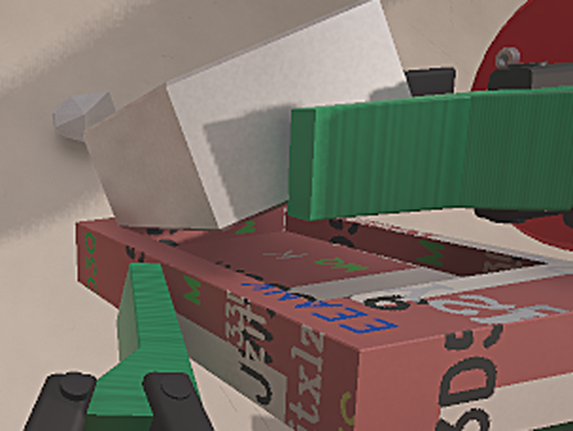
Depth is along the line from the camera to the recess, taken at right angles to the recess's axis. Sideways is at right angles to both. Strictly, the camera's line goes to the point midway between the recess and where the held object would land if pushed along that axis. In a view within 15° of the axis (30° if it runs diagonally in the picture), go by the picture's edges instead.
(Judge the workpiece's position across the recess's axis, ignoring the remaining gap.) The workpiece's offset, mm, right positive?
-10.2 mm
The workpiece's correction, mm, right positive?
10.2 mm
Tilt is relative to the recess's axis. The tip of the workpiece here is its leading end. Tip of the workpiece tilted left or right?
Right
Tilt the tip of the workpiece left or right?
Left
